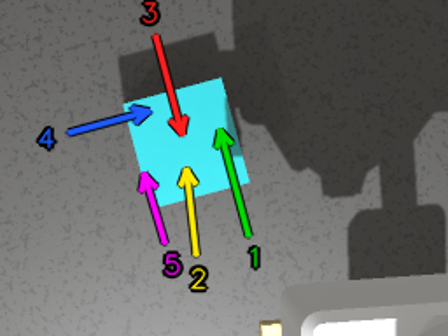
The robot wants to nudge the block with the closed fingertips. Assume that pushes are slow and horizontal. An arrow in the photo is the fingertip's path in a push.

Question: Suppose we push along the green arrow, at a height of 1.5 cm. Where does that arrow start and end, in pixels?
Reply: From (248, 235) to (220, 131)

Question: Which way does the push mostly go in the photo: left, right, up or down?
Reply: up

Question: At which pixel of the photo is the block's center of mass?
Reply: (184, 142)

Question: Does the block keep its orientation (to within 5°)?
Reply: No.
